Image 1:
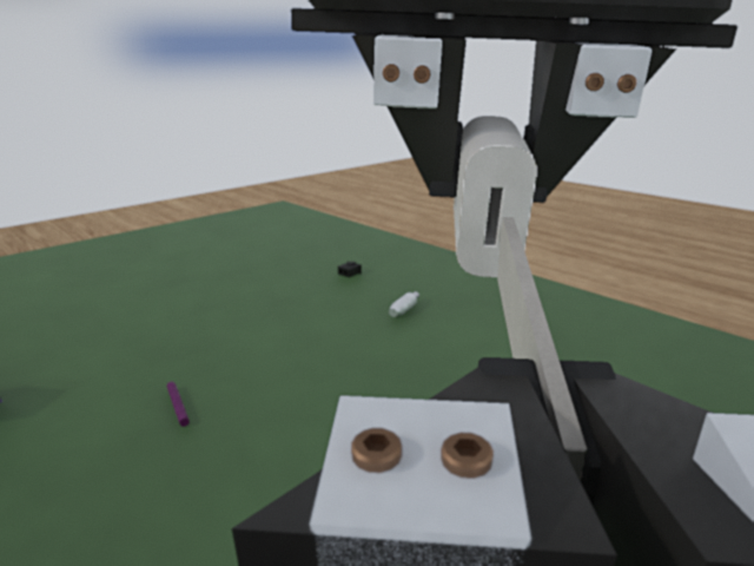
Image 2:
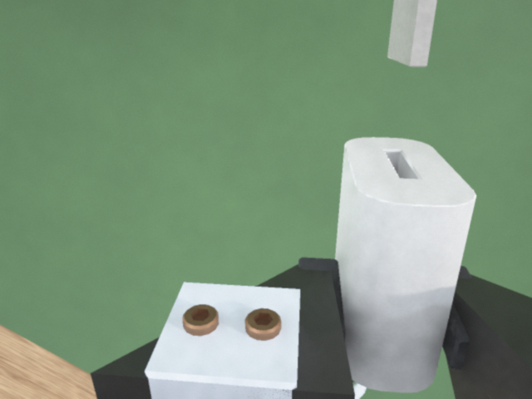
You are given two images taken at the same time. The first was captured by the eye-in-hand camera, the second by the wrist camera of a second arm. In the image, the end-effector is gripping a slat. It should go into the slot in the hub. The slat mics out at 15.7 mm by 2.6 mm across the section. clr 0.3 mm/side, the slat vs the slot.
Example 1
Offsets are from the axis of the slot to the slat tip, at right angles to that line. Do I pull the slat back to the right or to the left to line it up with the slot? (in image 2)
right

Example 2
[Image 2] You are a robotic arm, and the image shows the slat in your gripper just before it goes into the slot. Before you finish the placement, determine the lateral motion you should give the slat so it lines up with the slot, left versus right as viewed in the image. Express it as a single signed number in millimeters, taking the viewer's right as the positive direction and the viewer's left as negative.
+1.6 mm

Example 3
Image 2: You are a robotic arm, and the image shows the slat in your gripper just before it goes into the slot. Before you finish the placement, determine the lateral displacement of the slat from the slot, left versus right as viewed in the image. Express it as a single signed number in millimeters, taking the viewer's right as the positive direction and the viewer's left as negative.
-1.6 mm
